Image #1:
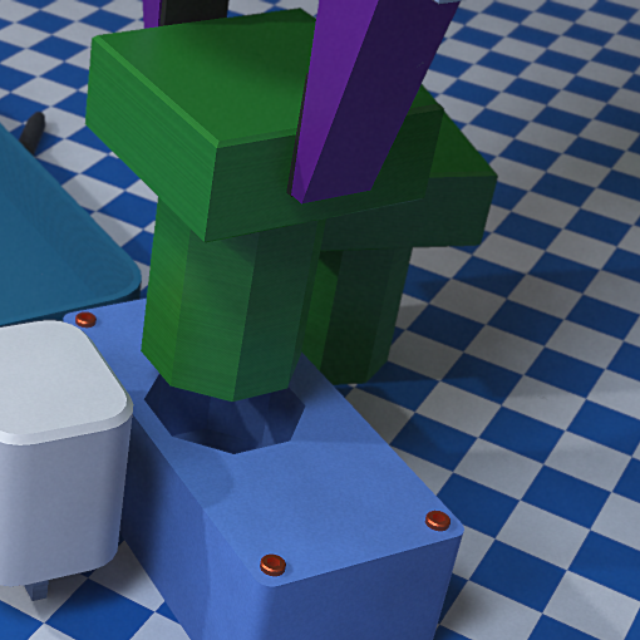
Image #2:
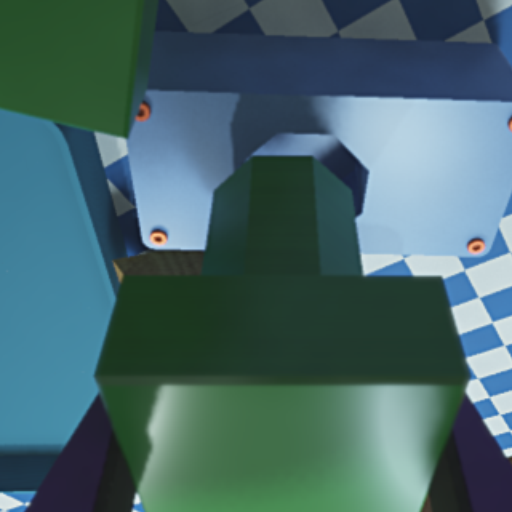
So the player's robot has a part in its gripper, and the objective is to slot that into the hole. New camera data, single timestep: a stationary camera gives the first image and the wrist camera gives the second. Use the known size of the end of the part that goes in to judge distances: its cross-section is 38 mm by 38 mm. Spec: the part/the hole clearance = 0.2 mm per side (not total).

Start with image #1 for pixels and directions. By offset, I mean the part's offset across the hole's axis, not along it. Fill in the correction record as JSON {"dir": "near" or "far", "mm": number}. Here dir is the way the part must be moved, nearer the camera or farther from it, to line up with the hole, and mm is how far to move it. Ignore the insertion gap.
{"dir": "near", "mm": 5.2}
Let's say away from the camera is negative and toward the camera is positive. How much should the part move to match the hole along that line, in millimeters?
+5.2 mm
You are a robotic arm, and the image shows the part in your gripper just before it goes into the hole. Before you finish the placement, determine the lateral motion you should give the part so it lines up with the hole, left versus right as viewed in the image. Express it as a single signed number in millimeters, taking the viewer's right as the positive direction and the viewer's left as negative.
+2.9 mm
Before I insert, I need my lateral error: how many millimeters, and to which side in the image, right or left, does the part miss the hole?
2.9 mm, left
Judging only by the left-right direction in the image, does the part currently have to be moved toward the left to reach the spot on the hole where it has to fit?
No
